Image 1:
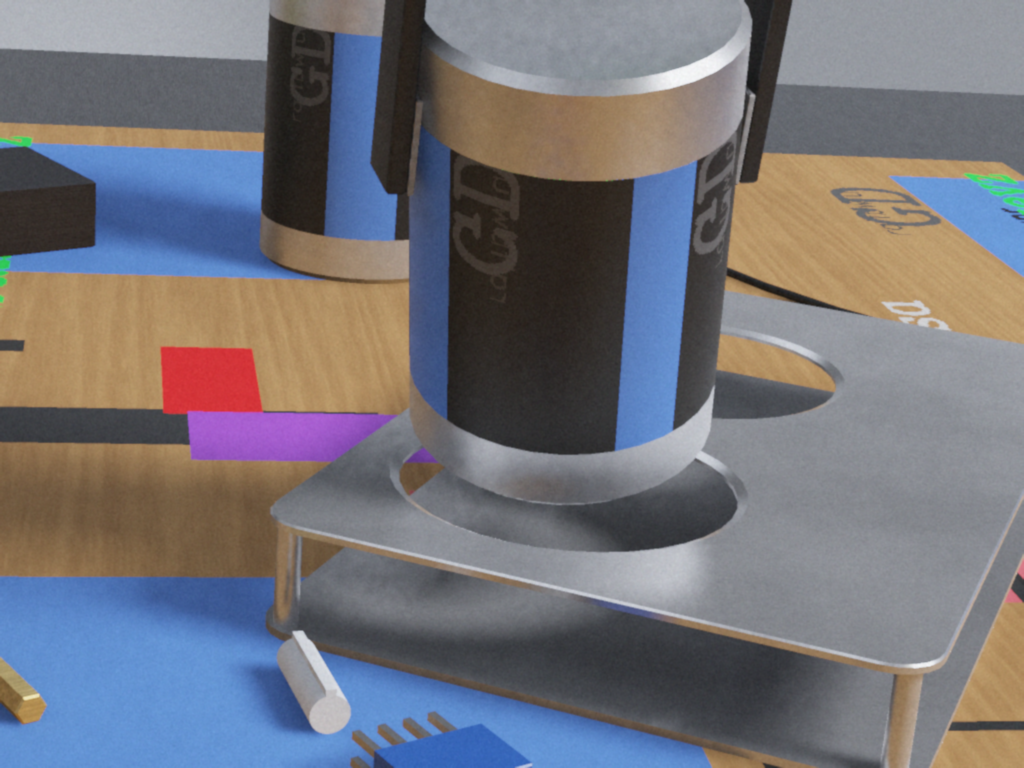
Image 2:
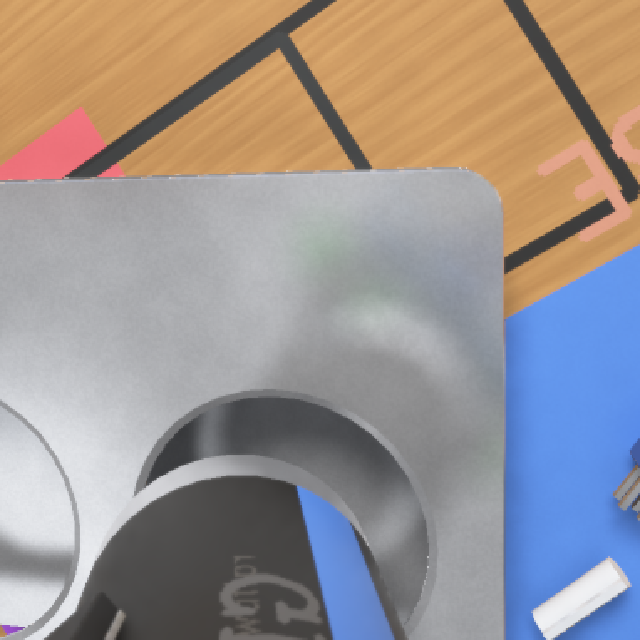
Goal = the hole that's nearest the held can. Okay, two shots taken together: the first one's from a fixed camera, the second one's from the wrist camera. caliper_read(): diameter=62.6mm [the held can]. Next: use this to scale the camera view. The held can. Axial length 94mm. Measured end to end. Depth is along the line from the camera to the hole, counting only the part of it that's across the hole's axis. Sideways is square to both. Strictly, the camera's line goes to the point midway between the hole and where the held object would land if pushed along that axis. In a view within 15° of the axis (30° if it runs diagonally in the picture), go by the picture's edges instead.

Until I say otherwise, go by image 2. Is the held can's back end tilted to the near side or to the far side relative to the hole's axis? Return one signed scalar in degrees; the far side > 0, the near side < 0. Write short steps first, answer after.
Leading end at [234, 588]
10 mm back along its center line: [235, 614]
If it were straight, that would be at [221, 617]
The difference has a component of 7.6 px to the near side
At about 4.22 px/mm, that's 7.6 / 4.22 = 1.8 mm
Its back end leans asin(1.8 / 10) = 10° that way, so its leading end points to the far side
Answer: -10
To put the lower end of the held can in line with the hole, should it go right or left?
right
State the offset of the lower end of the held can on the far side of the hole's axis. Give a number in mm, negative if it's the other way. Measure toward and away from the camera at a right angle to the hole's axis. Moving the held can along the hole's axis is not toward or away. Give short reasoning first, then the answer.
Image 2: leading end at [234, 588], hole at [278, 541]
Image 1: leading end at [559, 415], hole at [568, 479]
Let g be the gap along the axis, d the offset away from image 2's camera, and s the offset to the right in image 2
s ≈ -4.7 mm
In image 2 it looks 12.8 mm out along the axis: 0.54 g + 0.84 d + 0.02 s = 12.8
In image 1 it looks 13.1 mm out along the axis: 0.93 g + 0.24 d - 0.27 s = 13.1
Solving: g = 10.5 mm, d = 8.6 mm
Answer: +8.6
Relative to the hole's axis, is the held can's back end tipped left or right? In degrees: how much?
right, 14°
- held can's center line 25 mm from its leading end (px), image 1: [564, 316]
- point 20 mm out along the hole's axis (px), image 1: [577, 387]
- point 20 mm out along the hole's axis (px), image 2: [256, 593]
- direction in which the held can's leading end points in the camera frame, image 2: [-0.11, -0.05, 0.99]
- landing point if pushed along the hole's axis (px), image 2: [247, 561]
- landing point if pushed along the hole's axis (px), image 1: [555, 462]
